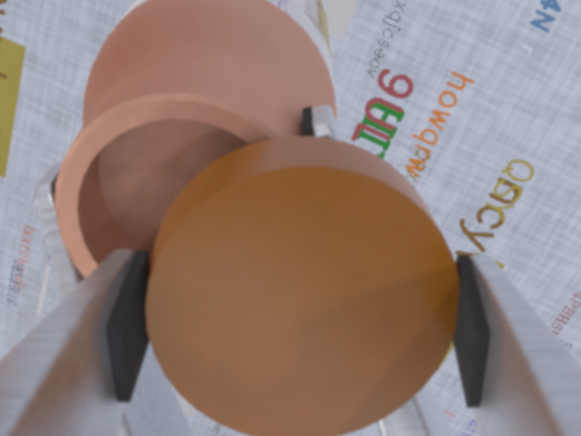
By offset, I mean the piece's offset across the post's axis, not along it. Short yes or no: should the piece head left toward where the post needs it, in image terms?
Yes
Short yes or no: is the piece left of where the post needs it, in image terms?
No
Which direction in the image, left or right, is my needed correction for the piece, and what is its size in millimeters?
Left, 19.3 mm
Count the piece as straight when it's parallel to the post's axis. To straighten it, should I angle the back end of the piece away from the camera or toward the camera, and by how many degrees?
Away from the camera, 3 degrees
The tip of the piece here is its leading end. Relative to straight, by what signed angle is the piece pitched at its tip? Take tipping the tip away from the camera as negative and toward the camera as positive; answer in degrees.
-3°
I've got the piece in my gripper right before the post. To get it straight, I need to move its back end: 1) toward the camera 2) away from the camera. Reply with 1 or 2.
2
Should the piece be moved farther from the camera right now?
No
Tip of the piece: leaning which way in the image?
Left
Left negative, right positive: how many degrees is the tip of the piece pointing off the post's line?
-5°
